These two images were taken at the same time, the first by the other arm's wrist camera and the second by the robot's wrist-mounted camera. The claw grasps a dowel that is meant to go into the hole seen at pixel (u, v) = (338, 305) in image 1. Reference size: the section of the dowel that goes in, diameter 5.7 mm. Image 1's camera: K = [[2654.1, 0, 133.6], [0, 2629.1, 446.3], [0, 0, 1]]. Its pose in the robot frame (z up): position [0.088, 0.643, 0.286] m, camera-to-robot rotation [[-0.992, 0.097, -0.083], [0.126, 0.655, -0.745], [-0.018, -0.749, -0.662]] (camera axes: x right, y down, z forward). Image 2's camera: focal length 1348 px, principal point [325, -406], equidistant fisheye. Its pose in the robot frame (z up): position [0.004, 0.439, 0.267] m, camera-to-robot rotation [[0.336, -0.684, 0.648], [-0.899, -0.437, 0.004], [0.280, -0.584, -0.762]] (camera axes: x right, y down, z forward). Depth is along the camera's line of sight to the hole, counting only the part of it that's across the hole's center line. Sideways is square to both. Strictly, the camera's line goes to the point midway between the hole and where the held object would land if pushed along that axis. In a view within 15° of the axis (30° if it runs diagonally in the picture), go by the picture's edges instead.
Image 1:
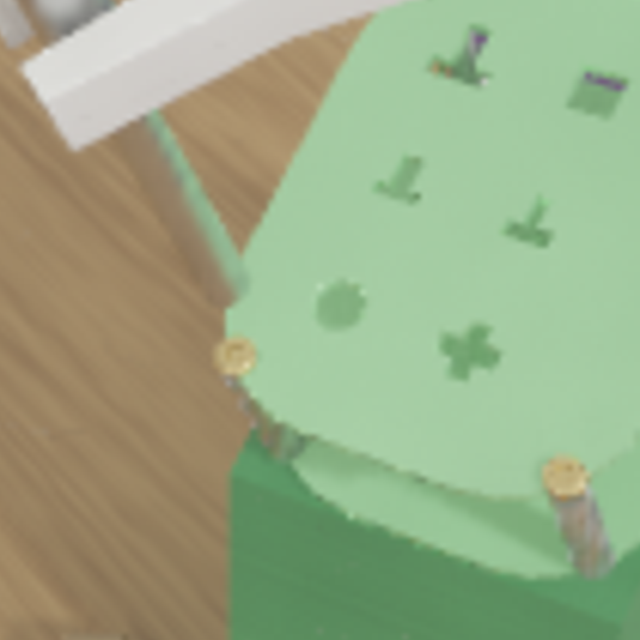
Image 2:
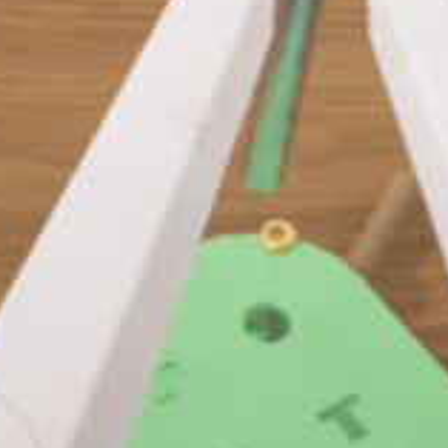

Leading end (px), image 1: [227, 288]
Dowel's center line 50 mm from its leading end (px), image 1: [67, 6]
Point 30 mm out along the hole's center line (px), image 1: [281, 186]
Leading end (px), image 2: [261, 175]
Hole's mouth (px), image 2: [268, 321]
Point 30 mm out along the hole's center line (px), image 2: [261, 184]
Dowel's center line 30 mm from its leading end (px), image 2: [296, 10]
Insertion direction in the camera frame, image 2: [-0.01, 0.89, 0.47]
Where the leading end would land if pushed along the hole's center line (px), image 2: [265, 257]
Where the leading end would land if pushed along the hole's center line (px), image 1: [265, 355]
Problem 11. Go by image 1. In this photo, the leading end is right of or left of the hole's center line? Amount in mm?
Left, 10.2 mm
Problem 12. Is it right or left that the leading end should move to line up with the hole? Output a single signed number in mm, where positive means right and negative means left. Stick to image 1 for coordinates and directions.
10.2
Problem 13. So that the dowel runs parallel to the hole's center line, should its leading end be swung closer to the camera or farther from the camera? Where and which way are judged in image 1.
Farther
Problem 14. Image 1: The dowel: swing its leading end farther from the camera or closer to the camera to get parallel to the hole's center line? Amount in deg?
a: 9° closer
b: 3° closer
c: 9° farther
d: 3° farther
c
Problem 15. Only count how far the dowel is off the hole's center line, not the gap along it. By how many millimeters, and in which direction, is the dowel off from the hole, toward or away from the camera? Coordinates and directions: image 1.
1.5 mm toward the camera
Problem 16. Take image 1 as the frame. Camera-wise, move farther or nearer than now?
Farther
